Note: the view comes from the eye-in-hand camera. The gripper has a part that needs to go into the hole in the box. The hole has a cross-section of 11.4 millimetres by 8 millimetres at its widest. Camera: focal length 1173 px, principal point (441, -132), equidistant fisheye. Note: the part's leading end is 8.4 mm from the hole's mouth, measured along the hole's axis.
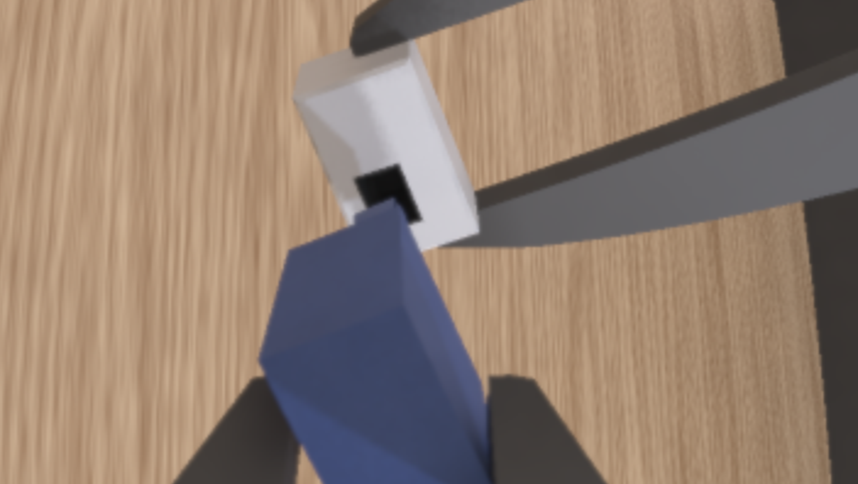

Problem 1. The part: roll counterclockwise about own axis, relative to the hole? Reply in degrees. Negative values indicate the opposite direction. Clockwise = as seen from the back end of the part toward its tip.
2
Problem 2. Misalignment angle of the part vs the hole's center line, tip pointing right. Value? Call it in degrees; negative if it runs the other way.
0
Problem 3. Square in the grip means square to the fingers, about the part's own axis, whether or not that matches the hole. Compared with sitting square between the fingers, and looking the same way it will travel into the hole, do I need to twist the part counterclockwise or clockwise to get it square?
clockwise
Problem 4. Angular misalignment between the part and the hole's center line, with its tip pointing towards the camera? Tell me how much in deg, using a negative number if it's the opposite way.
-10
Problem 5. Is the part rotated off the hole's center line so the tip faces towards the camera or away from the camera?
away
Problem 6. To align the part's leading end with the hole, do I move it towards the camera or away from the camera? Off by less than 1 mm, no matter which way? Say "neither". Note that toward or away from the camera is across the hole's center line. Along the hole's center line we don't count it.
towards
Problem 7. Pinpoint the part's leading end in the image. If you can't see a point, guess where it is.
(386, 232)
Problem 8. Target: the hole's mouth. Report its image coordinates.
(388, 199)
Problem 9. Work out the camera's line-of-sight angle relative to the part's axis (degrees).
17°
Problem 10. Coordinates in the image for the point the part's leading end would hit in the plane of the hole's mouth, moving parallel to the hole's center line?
(387, 211)
